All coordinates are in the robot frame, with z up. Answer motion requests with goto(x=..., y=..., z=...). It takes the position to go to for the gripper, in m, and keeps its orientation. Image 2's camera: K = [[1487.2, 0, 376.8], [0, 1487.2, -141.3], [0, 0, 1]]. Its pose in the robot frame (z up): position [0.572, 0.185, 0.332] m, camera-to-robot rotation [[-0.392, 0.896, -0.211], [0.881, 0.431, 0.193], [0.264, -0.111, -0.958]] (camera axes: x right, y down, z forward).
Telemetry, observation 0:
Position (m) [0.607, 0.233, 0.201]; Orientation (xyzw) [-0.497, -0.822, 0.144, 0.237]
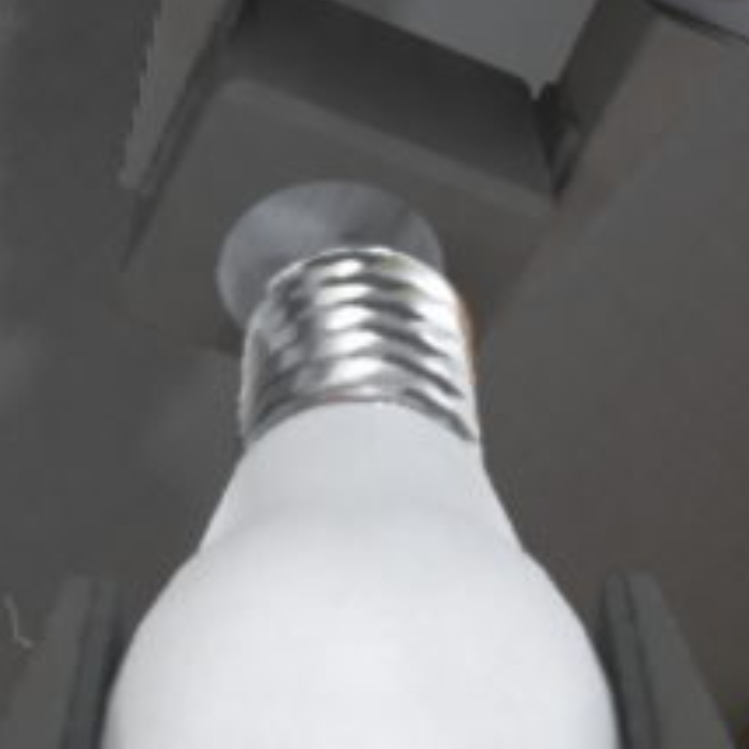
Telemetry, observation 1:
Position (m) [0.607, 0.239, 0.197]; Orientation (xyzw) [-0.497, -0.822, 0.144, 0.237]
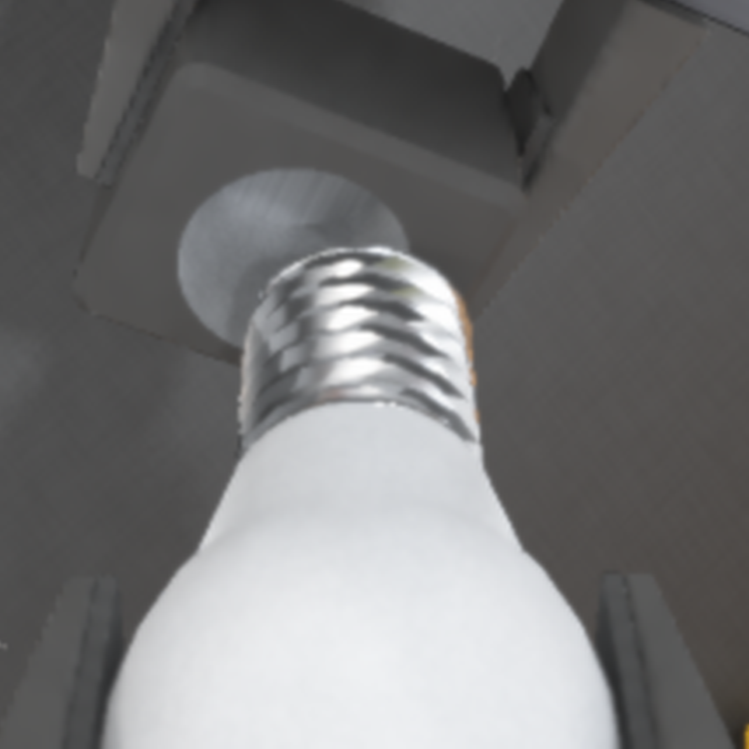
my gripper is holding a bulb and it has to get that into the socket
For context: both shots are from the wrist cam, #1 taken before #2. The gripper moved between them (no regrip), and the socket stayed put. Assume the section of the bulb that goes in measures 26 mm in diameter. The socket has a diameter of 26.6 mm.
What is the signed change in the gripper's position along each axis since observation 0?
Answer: [0.000, 0.006, -0.004]

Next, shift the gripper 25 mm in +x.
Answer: goto(x=0.632, y=0.239, z=0.197)

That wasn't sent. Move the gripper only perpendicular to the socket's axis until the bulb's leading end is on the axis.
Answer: goto(x=0.604, y=0.229, z=0.199)
